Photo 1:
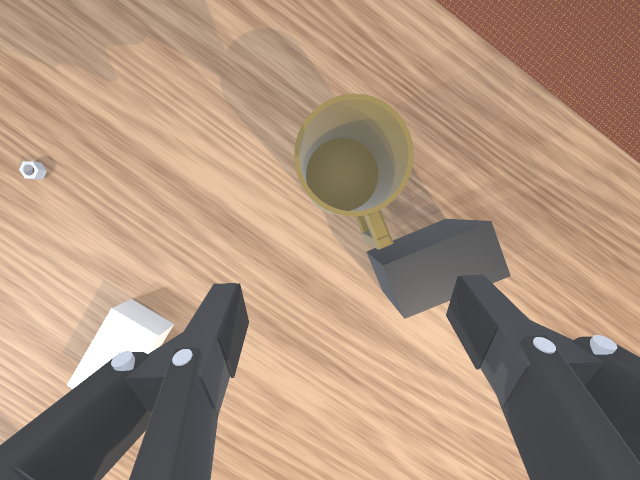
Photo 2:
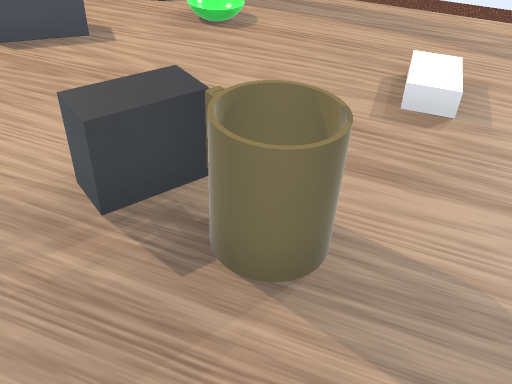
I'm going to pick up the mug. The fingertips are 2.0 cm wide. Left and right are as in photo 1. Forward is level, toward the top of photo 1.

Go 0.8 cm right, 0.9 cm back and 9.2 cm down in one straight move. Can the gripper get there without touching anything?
Yes.
